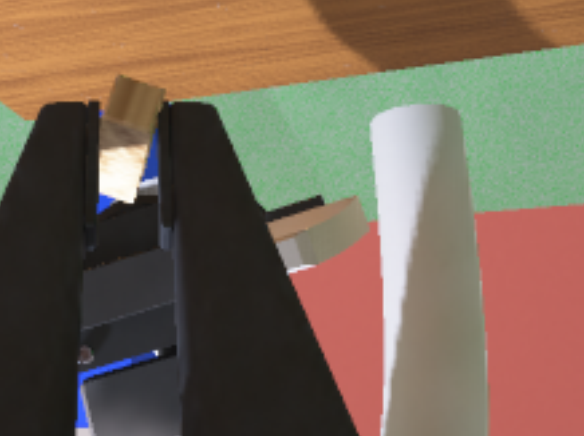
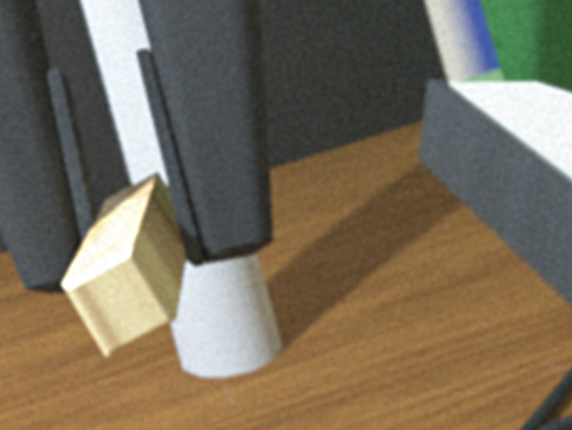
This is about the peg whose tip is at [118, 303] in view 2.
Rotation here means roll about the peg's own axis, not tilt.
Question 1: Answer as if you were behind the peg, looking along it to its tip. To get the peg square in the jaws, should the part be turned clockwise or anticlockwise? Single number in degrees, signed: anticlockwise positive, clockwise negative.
18
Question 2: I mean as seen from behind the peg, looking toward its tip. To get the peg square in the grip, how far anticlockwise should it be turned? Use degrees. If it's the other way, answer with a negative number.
18
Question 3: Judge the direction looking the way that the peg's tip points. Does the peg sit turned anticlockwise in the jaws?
no
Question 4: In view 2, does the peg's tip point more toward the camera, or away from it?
toward
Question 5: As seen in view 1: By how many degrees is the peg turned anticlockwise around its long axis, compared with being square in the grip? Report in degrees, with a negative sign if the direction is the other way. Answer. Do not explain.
-18
